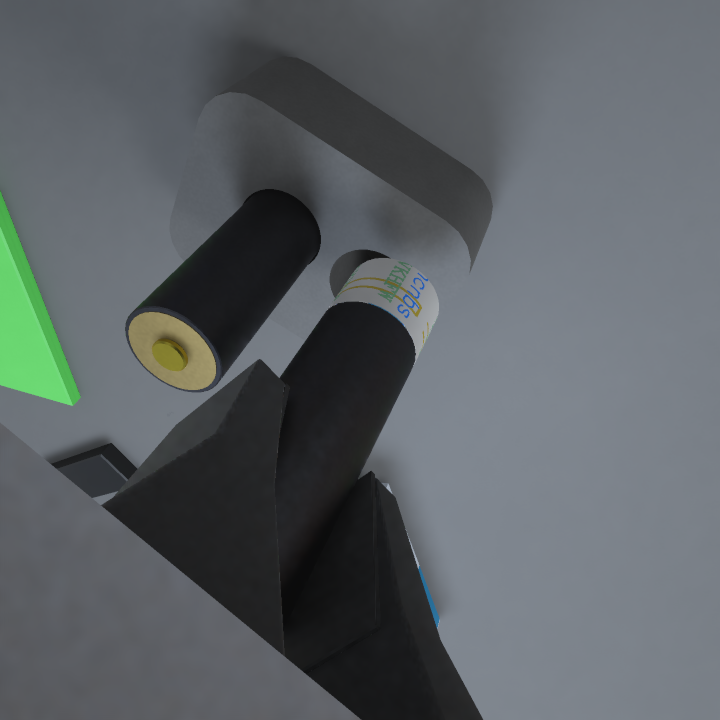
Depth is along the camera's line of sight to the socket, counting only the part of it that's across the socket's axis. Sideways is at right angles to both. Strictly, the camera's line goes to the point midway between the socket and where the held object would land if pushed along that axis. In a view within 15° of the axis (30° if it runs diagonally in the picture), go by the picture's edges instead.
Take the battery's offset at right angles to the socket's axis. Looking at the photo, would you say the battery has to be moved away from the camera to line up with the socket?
Yes

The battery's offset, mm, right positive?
5.1 mm

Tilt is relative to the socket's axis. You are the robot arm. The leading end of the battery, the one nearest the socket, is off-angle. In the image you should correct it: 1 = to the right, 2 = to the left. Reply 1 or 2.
2

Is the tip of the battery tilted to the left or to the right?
The tip is tilted to the right.

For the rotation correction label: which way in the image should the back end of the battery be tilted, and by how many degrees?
Right, 2°

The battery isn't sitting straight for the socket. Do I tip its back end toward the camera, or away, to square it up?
Toward
